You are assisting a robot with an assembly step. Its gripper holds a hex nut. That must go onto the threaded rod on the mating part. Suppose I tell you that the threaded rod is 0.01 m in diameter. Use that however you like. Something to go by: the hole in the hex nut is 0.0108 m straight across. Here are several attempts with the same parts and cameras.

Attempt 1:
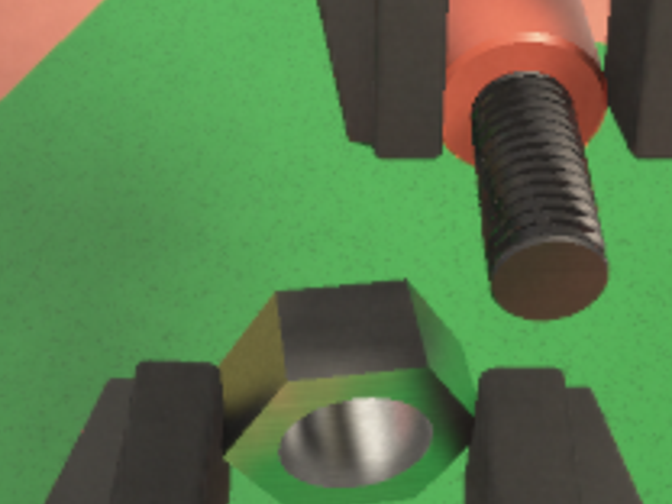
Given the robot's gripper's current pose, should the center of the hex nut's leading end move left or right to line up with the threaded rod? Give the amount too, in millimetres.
Right, 16.4 mm
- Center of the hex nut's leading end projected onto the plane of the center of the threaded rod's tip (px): (341, 294)
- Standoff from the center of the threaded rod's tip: 6.3 mm

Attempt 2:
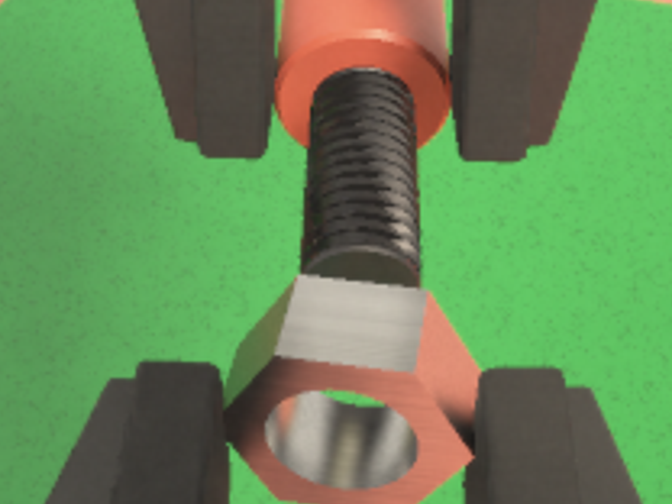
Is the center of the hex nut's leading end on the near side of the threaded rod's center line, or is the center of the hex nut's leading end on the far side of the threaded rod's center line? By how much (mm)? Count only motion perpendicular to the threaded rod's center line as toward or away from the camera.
Far side, 0.1 mm
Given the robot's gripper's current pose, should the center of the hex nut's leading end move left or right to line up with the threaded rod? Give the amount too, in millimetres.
Left, 0.1 mm
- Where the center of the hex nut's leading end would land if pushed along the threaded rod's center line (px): (361, 289)
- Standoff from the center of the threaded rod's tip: 6.7 mm

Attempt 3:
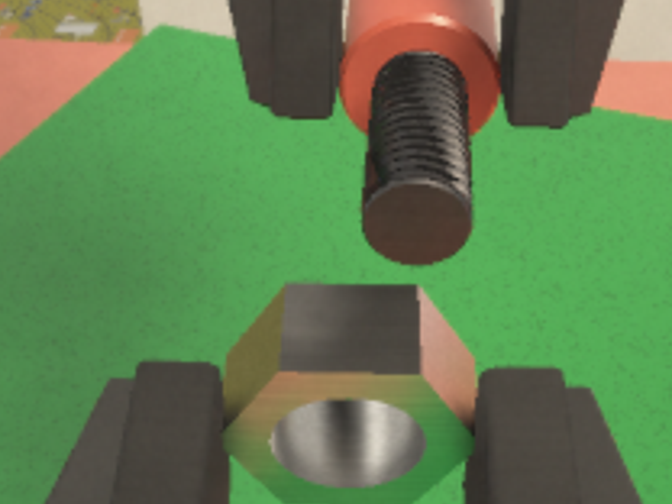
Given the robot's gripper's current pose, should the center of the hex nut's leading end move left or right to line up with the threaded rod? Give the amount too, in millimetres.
Right, 4.6 mm
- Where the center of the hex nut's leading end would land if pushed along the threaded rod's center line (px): (362, 222)
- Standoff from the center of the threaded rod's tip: 16.1 mm
